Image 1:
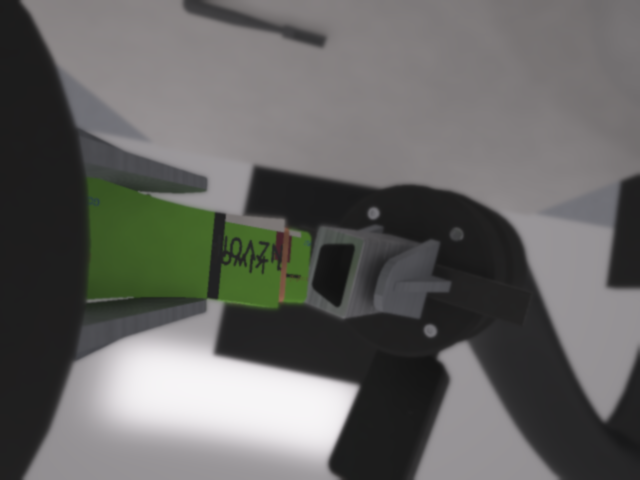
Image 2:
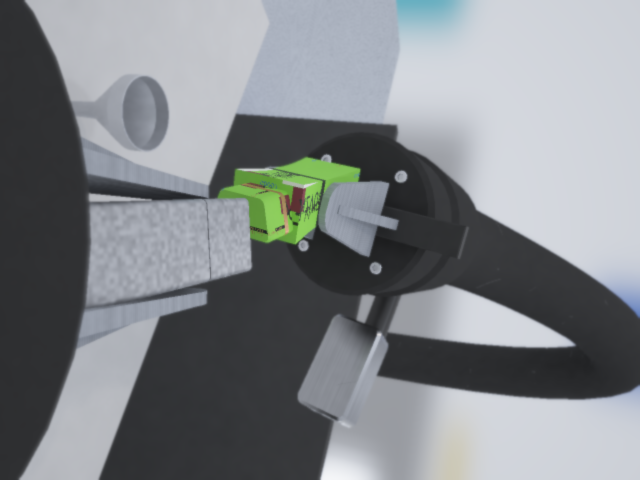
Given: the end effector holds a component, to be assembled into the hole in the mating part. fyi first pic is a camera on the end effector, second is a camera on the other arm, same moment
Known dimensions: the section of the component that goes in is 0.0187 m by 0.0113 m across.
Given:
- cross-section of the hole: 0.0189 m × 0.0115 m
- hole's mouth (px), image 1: (331, 271)
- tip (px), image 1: (294, 267)
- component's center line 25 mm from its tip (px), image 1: (221, 258)
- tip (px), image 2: (239, 214)
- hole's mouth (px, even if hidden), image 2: (208, 234)
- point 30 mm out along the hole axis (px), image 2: (274, 226)
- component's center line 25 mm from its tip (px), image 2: (283, 200)
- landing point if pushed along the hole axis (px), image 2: (207, 216)
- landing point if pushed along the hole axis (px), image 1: (320, 267)
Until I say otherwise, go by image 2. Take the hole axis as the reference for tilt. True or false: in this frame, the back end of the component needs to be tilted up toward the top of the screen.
False
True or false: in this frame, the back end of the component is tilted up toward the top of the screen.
True
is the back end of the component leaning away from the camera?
yes
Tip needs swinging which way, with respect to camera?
Away from the camera.
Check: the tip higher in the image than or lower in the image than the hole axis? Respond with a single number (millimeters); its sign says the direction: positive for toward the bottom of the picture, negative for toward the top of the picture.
-4.1
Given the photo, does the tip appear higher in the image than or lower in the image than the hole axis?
higher
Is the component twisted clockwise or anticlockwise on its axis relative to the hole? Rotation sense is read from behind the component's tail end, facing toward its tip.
anticlockwise
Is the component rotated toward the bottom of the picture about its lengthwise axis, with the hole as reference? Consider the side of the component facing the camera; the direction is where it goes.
yes
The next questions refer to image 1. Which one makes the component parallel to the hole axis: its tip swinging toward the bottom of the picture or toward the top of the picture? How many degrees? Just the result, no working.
5 degrees up
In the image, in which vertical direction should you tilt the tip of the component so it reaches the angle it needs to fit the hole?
Up
